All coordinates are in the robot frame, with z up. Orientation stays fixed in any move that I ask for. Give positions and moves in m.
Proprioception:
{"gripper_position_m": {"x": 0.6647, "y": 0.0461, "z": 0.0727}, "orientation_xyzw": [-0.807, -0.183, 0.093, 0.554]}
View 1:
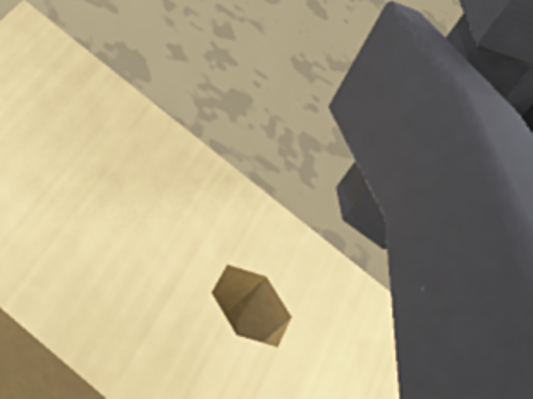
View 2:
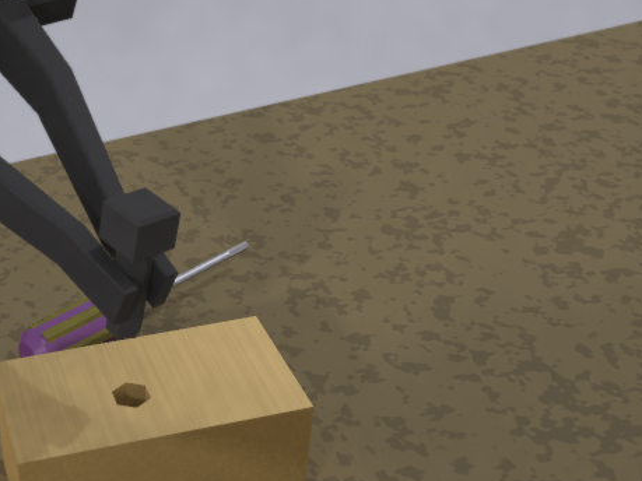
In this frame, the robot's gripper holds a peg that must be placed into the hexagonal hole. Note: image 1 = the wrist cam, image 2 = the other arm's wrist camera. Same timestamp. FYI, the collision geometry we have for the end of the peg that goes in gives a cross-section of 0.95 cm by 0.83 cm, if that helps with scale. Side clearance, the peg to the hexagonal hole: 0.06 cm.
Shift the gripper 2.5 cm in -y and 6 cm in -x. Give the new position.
{"x": 0.6047, "y": 0.0211, "z": 0.0727}
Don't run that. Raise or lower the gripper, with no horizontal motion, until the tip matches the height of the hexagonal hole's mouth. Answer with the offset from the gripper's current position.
{"x": 0.0000, "y": 0.0000, "z": -0.0221}
